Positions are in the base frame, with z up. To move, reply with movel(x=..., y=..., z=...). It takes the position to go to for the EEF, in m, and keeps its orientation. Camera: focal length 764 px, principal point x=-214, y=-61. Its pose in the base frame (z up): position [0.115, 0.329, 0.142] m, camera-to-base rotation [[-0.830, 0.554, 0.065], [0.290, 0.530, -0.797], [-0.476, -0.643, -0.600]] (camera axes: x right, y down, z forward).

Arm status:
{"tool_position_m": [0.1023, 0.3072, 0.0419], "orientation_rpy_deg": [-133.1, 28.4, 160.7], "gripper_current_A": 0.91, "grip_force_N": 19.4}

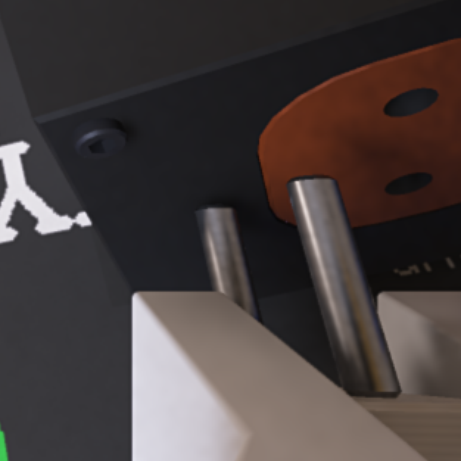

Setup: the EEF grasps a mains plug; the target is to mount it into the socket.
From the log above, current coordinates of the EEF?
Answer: [0.1023, 0.3072, 0.0419]
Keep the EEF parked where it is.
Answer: movel(x=0.1023, y=0.3072, z=0.0419)
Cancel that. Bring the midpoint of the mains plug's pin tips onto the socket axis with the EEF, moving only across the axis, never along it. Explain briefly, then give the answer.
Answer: Now at [0.1023, 0.3072, 0.0419]
Move by [-0.0166, 0.0052, -0.0069]
x: 0.1023 - 0.0166 = 0.0857
y: 0.3072 + 0.0052 = 0.3124
z: 0.0419 - 0.0069 = 0.0350
=> movel(x=0.0857, y=0.3124, z=0.0350)
